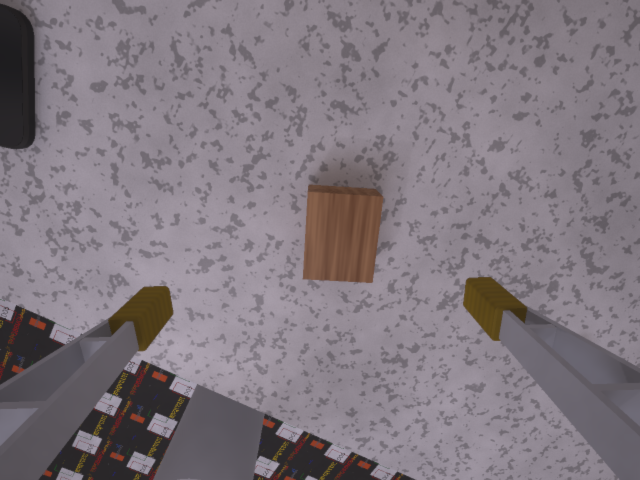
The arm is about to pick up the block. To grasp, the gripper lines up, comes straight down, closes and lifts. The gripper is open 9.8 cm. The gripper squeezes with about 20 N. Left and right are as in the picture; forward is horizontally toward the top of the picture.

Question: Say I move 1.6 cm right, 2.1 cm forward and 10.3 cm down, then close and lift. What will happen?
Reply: It slips out as the fingers close.
